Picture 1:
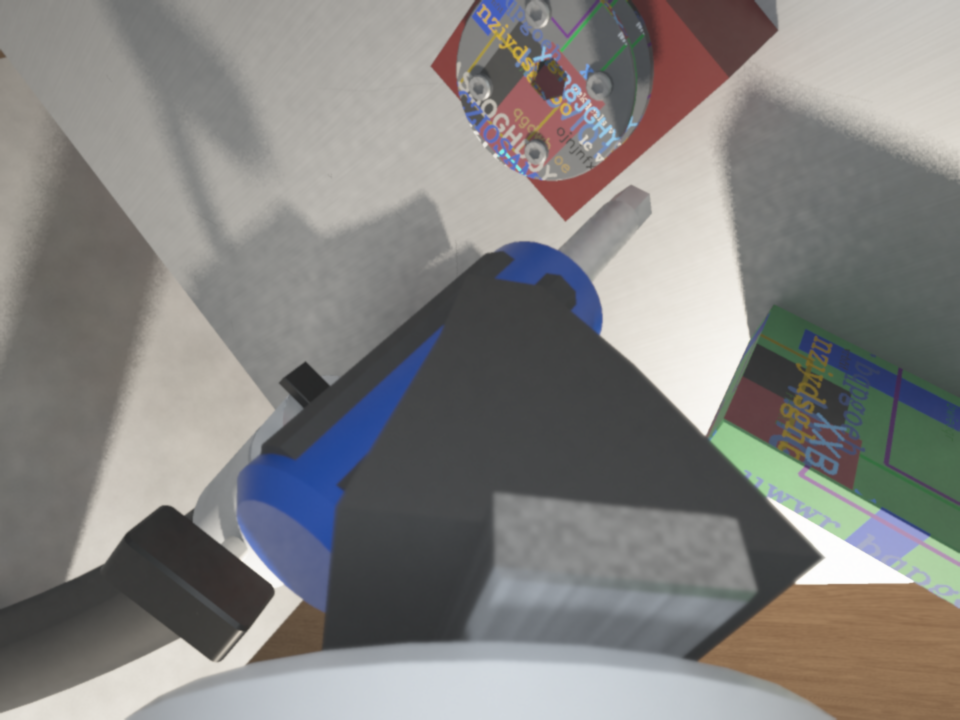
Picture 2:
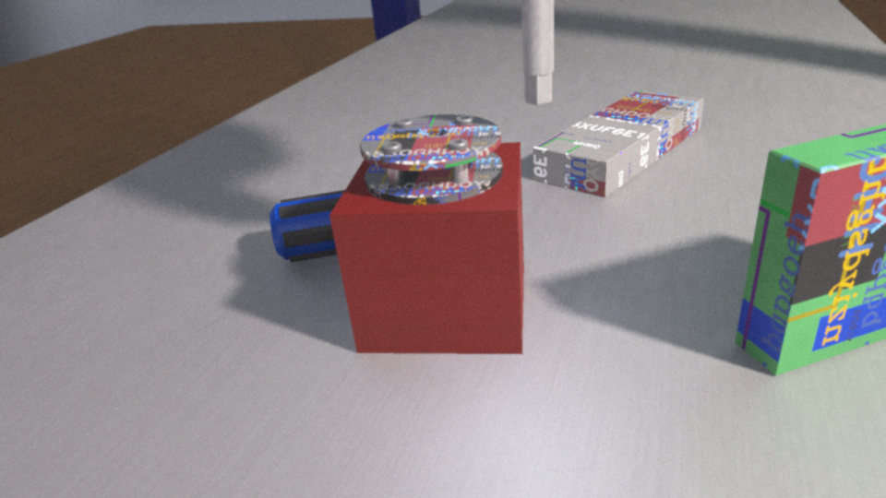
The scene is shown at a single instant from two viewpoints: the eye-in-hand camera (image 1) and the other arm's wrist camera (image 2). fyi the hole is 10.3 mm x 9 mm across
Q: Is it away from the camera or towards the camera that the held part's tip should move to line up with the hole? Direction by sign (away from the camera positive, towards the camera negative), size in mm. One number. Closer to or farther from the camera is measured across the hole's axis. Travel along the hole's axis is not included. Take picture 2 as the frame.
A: 1.8
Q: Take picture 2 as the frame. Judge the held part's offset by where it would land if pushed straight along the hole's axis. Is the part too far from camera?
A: No
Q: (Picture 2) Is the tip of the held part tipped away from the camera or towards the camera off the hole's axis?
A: away
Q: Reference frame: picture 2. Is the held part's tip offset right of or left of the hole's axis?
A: right
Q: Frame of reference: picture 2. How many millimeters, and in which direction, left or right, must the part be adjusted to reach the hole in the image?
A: 35.5 mm, left
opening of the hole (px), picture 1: [548, 79]
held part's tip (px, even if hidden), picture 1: [634, 203]
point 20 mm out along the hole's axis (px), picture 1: [508, 102]
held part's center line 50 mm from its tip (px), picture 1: [534, 308]
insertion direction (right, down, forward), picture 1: [0.51, -0.53, 0.68]
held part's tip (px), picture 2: [538, 101]
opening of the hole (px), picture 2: [433, 133]
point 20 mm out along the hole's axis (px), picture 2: [427, 74]
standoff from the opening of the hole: 8.8 mm
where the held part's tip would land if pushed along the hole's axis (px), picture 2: [539, 127]
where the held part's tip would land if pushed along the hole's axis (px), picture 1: [647, 189]
